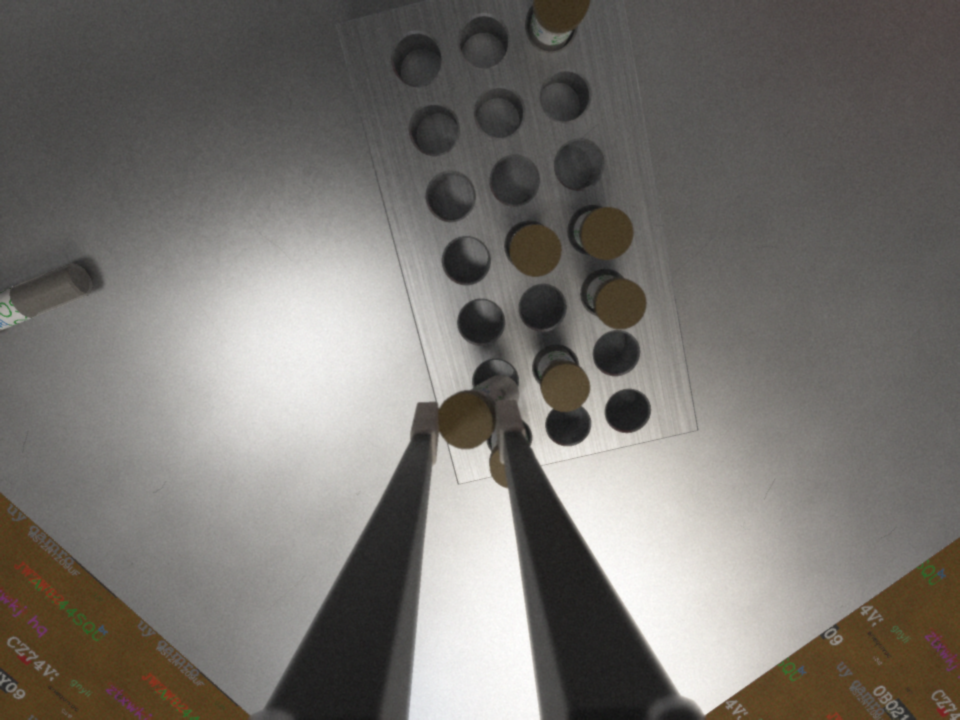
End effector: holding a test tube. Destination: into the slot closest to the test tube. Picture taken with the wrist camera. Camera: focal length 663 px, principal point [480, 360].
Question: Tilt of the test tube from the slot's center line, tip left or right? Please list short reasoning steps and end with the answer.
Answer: Tip at [501, 393]
30 mm back along its center line: [480, 409]
If it were straight, that would be at [505, 422]
The difference has a component of 23.2 px left
At about 3.43 px/mm, that's 23.2 / 3.43 = 6.8 mm
Its back end leans asin(6.8 / 30) = 13° that way, so its tip points right
=> right
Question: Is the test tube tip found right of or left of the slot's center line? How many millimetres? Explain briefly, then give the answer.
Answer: Tip at [501, 393], slot at [495, 381]
Gap along the axis ≈ 11.1 mm
Pushed straight in, it lands at [500, 384]
Its miss has a component of 4.2 px right
Scale that way ≈ 2.85 px/mm
Offset = 4.2 / 2.85 = 1.5 mm
=> right, 1.5 mm
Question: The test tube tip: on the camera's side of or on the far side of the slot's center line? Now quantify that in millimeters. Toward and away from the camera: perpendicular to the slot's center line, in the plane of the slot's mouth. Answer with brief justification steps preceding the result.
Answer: Tip at [501, 393], slot at [495, 381]
Gap along the axis ≈ 11.1 mm
Pushed straight in, it lands at [500, 384]
Its miss has a component of 3.9 px away from the camera
Scale that way ≈ 2.75 px/mm
Offset = 3.9 / 2.75 = 1.4 mm
=> far side, 1.4 mm
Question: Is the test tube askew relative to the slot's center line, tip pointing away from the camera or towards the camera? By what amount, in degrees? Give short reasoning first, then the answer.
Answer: Tip at [501, 393]
30 mm back along its center line: [480, 409]
If it were straight, that would be at [505, 422]
The difference has a component of 14.3 px towards the camera
At about 3.28 px/mm, that's 14.3 / 3.28 = 4.4 mm
Its back end leans asin(4.4 / 30) = 8° that way, so its tip points away from the camera
=> away, 8 deg
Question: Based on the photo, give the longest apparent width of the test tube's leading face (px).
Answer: 34 px
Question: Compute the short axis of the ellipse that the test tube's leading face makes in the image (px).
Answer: 33 px
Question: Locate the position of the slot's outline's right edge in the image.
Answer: [517, 378]
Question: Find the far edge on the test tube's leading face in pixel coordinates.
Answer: [502, 410]
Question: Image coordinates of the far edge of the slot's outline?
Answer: [498, 402]
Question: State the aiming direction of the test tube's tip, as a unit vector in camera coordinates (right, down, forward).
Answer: [0.24, -0.10, 0.97]
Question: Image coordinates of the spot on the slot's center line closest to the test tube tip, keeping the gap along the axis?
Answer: [496, 390]
